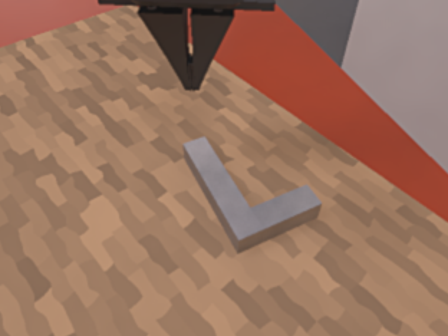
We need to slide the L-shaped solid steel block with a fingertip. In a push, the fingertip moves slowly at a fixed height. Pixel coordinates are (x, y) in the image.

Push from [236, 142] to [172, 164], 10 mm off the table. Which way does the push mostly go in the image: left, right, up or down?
left

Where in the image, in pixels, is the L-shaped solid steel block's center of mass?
[240, 197]

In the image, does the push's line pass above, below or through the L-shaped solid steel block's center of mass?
Above it

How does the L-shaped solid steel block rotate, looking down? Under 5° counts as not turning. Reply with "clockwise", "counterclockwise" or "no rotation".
counterclockwise
